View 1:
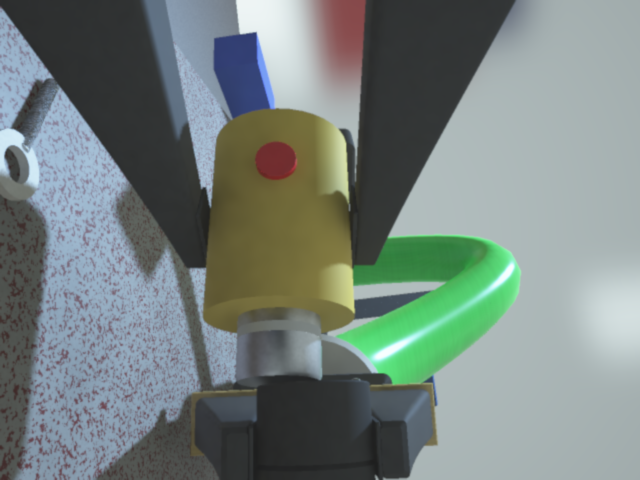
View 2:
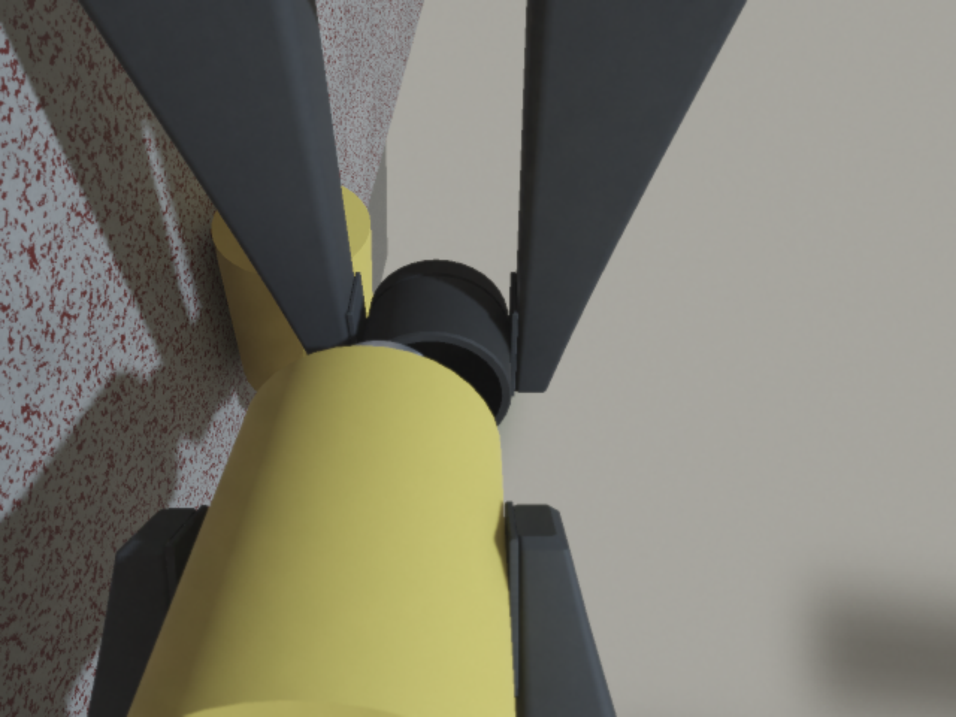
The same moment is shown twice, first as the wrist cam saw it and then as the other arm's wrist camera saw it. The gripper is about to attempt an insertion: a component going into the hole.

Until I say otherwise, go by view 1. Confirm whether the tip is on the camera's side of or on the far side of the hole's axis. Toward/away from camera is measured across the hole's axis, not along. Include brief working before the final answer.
View 1: tip at (278, 382), hole at (313, 384)
View 2: tip at (382, 390), hole at (433, 395)
Let g be the gap along the axis, d the offset away from view 1's camera, and s the offset to the right in view 1
s ≈ -8.5 mm
In view 1 it looks 0.9 mm out along the axis: 1.0 g - 0.06 d = 0.9
In view 2 it looks -0.3 mm out along the axis: 0.67 g - 0.74 d - 0.1 s = -0.3
Solving: g = 1.1 mm, d = 2.5 mm
=> Far side
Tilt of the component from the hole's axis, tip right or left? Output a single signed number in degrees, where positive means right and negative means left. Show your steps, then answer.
Tip at (278, 382)
50 mm back along its center line: (280, 205)
If it were straight, that would be at (277, 199)
The difference has a component of 3.1 px right
At about 3.49 px/mm, that's 3.1 / 3.49 = 0.9 mm
Its back end leans asin(0.9 / 50) = 1° that way, so its tip points left
=> -1
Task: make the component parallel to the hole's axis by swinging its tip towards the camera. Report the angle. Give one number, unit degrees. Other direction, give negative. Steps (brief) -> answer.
Tip at (278, 382)
50 mm back along its center line: (280, 205)
If it were straight, that would be at (277, 199)
The difference has a component of 5.8 px away from the camera
At about 1.41 px/mm, that's 5.8 / 1.41 = 4.1 mm
Its back end leans asin(4.1 / 50) = 5° that way, so its tip points towards the camera
=> -5
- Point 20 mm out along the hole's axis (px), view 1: (310, 304)
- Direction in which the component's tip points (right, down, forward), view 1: [0.02, 0.91, -0.41]
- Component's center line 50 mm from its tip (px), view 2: (342, 643)
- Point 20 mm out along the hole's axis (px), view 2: (426, 482)
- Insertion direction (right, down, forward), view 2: [0.00, -0.62, 0.78]
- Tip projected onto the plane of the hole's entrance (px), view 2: (383, 386)
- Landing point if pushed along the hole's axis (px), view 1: (278, 386)
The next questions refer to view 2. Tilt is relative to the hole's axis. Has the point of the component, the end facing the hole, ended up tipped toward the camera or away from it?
Away from it
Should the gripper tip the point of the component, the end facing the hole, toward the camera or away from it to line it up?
Toward the camera
